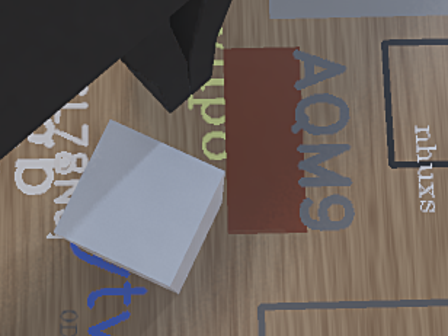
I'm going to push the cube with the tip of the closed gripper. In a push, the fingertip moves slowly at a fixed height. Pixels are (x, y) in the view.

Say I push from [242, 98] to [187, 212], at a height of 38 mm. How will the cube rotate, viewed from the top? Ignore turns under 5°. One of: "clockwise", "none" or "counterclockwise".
clockwise

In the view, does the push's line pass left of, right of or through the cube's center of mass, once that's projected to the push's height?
Right of it

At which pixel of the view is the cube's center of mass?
[147, 215]

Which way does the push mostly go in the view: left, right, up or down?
down
